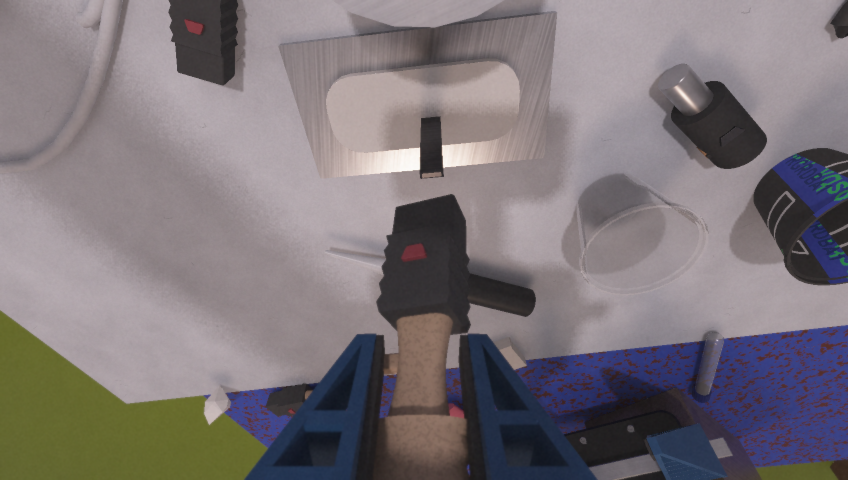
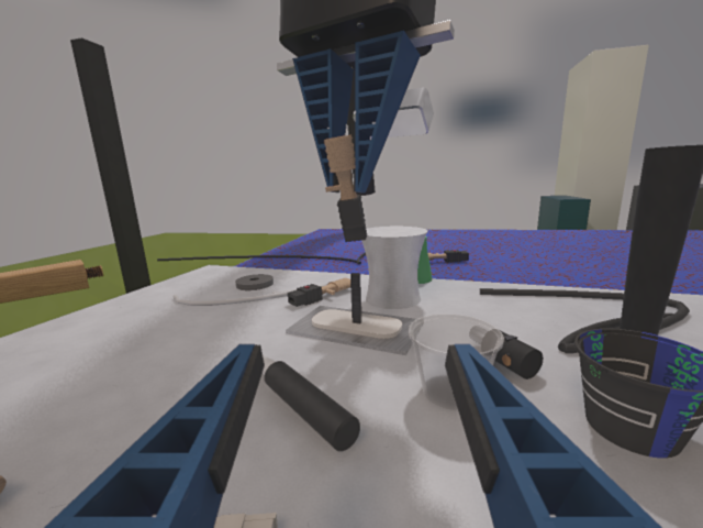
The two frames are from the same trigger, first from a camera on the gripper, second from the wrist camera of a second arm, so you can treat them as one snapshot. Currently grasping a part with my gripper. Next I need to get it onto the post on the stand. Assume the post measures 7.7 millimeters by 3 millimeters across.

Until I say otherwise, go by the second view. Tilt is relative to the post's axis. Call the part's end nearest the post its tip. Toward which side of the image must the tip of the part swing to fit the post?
Left

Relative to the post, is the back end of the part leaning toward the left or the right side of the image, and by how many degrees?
Toward the left side, 8.3 degrees

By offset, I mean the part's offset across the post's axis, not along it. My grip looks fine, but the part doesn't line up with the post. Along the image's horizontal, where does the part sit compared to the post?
To the right of it.

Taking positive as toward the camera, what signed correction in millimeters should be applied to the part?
+3.5 mm

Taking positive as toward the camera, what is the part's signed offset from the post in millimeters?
-3.5 mm

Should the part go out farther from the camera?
No

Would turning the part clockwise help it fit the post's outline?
Yes.

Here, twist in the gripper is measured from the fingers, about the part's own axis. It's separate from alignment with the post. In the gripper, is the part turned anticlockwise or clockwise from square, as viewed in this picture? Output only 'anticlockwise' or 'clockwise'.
anticlockwise

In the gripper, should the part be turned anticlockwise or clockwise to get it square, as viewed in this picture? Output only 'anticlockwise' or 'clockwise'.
clockwise

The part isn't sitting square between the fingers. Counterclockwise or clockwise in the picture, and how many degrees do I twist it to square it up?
Clockwise, 21.4°

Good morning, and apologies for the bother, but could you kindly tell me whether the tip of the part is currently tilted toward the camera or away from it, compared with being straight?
Away

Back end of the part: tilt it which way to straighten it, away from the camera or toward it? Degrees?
Away from the camera, 8.7°

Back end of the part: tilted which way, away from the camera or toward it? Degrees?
Toward the camera, 8.7°
